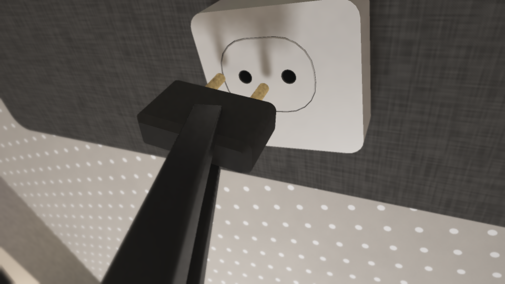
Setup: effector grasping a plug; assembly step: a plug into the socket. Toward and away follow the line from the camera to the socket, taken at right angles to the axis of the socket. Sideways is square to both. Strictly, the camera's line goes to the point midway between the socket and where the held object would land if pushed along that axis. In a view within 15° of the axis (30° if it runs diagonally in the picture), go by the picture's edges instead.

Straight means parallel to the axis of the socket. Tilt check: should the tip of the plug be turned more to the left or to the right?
right
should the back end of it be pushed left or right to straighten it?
left
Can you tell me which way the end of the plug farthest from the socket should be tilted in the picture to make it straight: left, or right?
Left
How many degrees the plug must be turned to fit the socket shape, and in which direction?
14° counterclockwise
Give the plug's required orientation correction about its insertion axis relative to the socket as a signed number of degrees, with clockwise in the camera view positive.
-14°
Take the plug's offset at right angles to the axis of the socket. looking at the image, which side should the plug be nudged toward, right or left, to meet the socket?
right
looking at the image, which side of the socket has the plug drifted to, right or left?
left
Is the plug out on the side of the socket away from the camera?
Yes
